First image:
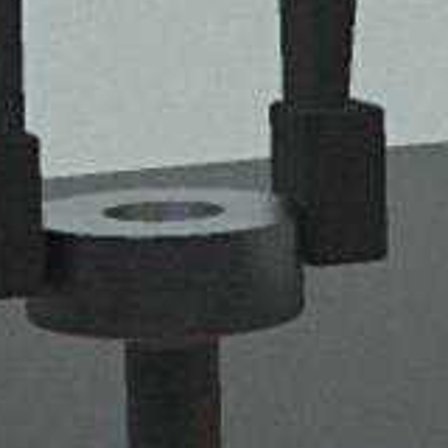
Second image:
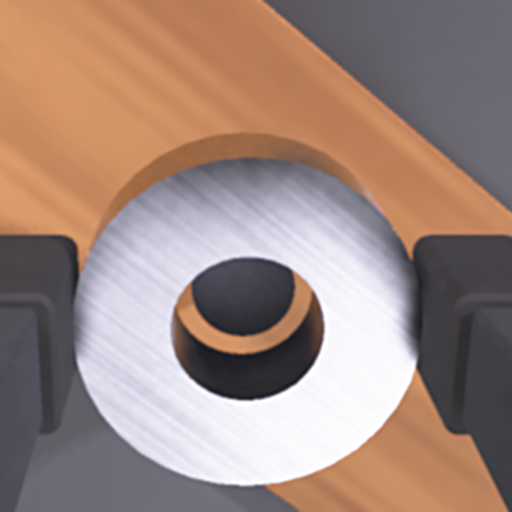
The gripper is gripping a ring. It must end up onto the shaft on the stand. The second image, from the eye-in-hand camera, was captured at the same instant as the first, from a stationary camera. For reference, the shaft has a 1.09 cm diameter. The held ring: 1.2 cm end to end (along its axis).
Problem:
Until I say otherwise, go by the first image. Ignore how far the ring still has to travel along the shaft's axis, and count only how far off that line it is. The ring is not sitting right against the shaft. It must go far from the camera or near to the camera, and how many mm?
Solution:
Near to the camera, by 0.8 mm.
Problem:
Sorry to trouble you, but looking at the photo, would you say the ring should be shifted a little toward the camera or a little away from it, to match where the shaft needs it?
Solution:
toward
